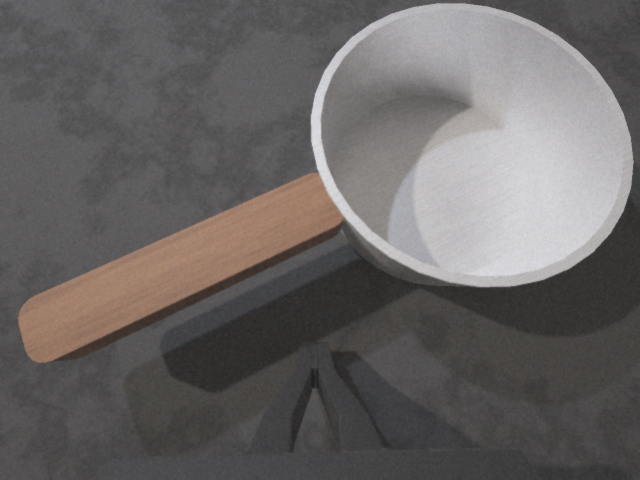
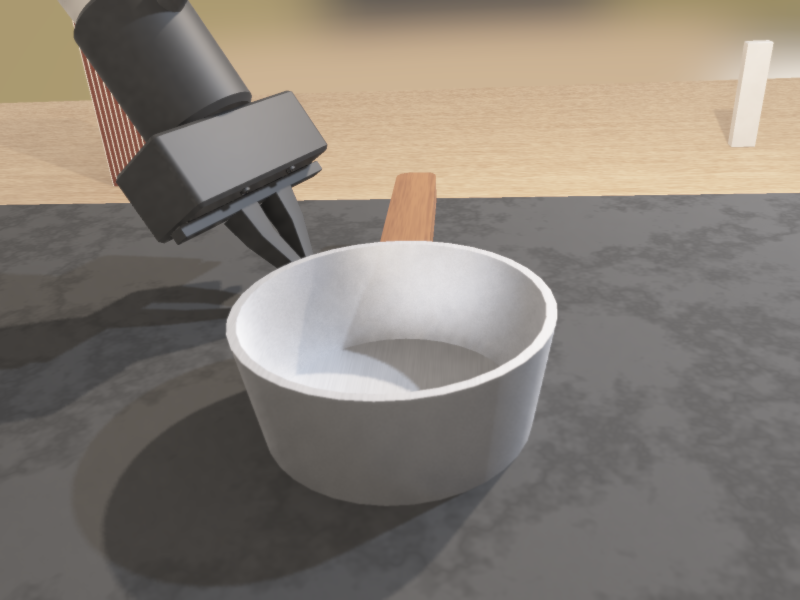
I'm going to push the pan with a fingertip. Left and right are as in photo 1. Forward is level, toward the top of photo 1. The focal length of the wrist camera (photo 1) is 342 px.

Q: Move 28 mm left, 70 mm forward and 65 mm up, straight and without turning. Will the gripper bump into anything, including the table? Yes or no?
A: Yes
